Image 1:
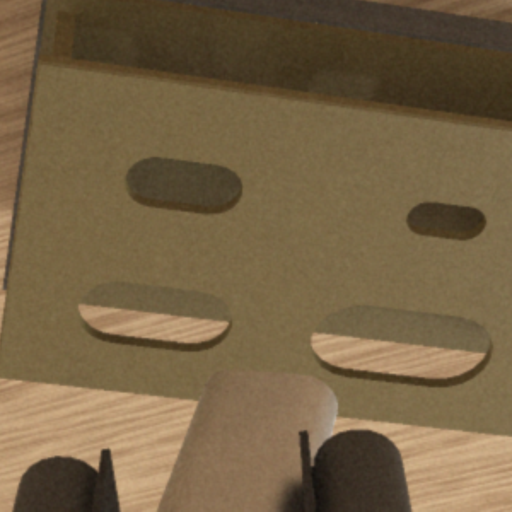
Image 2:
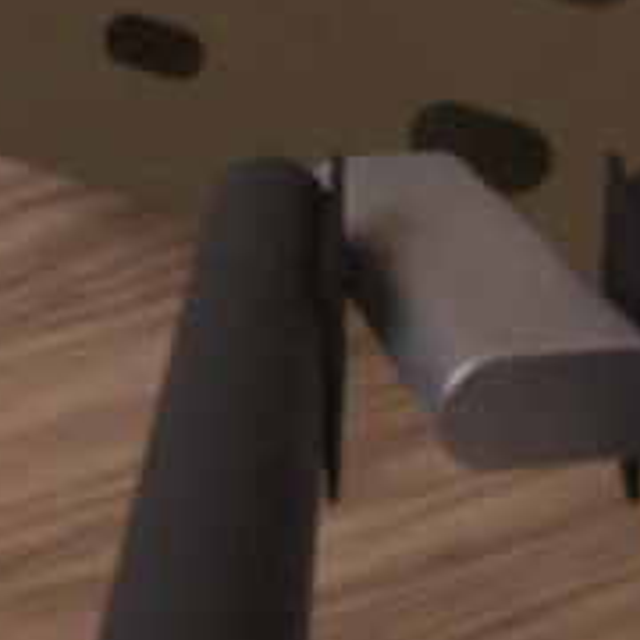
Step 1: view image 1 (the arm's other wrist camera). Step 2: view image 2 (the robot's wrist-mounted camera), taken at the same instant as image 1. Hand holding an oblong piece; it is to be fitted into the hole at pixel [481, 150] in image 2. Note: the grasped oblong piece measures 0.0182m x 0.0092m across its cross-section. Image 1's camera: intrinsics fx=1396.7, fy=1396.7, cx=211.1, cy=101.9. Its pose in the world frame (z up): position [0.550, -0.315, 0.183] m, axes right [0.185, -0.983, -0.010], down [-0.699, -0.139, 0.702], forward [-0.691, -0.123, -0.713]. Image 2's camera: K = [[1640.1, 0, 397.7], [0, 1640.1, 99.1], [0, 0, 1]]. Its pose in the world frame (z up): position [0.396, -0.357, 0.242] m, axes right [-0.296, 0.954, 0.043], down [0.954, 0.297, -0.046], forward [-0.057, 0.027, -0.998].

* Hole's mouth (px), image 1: (183, 186)
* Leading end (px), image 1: (270, 397)
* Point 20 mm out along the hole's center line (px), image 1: (185, 268)
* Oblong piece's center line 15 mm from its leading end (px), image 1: (245, 477)
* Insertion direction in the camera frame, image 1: [-0.03, -0.55, 0.83]
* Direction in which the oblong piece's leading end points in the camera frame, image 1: [0.24, -0.48, 0.84]
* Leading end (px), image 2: (388, 198)
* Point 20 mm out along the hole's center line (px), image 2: (487, 180)
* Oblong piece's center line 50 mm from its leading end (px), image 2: (556, 402)
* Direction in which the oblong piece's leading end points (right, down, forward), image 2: [-0.24, -0.23, 0.94]
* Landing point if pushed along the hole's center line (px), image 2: (396, 126)
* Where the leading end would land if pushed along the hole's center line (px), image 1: (253, 193)
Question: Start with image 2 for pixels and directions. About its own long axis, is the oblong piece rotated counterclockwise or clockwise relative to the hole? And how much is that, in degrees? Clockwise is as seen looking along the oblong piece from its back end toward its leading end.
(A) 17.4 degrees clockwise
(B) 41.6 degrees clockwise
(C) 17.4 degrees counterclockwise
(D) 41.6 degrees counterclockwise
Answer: C
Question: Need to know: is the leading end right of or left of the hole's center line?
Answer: Left
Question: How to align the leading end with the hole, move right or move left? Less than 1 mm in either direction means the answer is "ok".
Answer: Right
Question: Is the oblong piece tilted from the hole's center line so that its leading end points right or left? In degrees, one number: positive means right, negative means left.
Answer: -15.1
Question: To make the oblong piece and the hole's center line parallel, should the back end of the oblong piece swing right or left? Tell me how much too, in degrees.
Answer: Left, 15.1 degrees
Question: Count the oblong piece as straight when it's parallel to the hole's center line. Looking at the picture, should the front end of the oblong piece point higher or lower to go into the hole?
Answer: lower
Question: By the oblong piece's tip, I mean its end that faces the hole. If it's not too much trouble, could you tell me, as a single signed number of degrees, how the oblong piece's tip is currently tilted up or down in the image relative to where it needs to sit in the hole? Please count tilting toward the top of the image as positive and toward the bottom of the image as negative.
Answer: +5.4°
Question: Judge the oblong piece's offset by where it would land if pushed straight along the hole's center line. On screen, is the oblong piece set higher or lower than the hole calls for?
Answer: higher
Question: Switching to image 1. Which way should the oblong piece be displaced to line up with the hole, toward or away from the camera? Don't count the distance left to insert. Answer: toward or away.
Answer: toward
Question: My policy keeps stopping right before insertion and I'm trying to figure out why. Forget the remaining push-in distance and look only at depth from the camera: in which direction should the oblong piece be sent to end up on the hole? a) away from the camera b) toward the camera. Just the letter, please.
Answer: b
